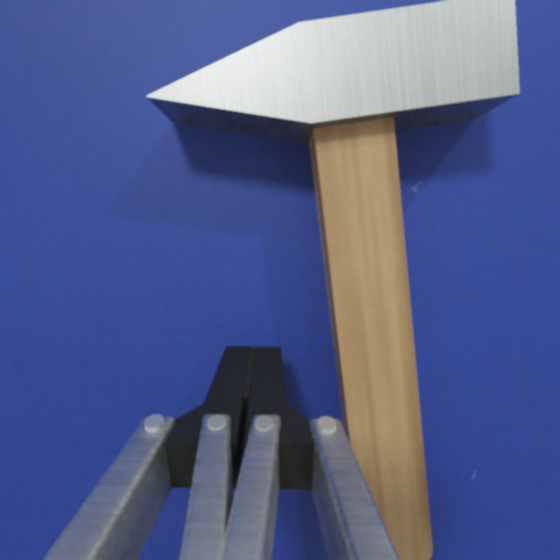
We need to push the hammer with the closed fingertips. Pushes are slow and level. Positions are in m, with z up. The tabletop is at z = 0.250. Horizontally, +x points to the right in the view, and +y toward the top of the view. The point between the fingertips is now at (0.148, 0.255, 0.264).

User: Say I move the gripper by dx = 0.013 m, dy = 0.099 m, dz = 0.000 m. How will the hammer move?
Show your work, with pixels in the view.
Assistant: The push goes from (253, 365) to (293, 59).
In the view, it goes mostly up.
The center of mass is at (358, 108).
The push's line passes left of the center of mass.
Pushing up, left of the center of mass, turns it clockwise.
Answer: It slides, and turns clockwise by about 20° (seen from above).

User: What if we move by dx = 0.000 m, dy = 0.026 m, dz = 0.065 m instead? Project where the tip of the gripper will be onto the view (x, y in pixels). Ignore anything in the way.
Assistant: (222, 351)

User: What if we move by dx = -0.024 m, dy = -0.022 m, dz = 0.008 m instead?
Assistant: (179, 435)

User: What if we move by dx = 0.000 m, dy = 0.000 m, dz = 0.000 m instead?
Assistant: (253, 364)

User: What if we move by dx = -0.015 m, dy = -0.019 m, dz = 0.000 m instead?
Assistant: (211, 417)

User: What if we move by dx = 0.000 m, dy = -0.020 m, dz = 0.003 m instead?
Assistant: (253, 422)
